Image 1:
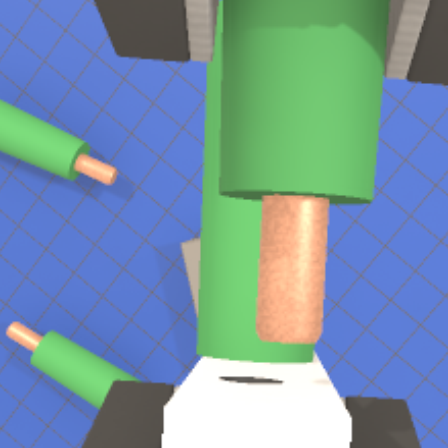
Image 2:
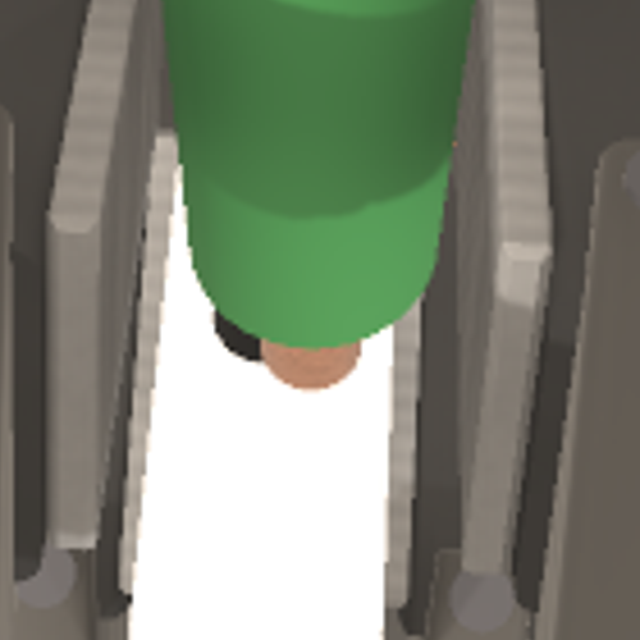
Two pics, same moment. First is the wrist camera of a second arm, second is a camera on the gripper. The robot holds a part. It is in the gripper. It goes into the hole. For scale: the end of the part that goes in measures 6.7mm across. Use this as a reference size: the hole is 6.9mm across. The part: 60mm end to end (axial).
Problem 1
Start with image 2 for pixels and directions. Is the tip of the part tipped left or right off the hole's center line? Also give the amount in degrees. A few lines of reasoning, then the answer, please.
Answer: Tip at (311, 351)
30 mm back along its center line: (316, 93)
If it were straight, that would be at (324, 98)
The difference has a component of 8.3 px left
At about 17.42 px/mm, that's 8.3 / 17.42 = 0.5 mm
Its back end leans asin(0.5 / 30) = 1° that way, so its tip points right
So: Right, 1°
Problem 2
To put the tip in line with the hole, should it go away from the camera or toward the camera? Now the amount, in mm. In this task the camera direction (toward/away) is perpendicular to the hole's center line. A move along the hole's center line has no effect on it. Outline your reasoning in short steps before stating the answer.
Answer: Image 2: tip at (311, 351), hole at (263, 317)
Image 1: tip at (288, 341), hole at (251, 380)
Let g be the gap along the axis, d the offset away from image 2's camera, and s the offset to the right in image 2
s ≈ 3.3 mm
In image 2 it looks -2.2 mm out along the axis: 0.48 g + 0.88 d - 0.02 s = -2.2
In image 1 it looks 4.2 mm out along the axis: 0.99 g + 0.1 d = 4.2
Solving: g = 4.7 mm, d = -5.0 mm
So: Away, 5.0 mm
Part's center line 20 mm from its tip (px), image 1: (298, 143)
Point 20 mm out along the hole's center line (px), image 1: (264, 191)
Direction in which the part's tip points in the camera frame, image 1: [-0.05, 1.00, 0.03]
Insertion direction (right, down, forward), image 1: [-0.07, 1.00, 0.04]
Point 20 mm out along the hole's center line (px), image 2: (266, 160)
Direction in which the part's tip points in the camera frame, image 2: [-0.03, 0.68, 0.73]
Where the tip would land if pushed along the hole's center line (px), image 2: (309, 385)
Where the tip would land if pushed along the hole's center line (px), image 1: (284, 387)
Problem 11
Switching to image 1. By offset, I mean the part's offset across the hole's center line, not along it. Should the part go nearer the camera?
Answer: No
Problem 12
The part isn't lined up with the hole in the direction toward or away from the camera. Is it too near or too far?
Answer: Too near
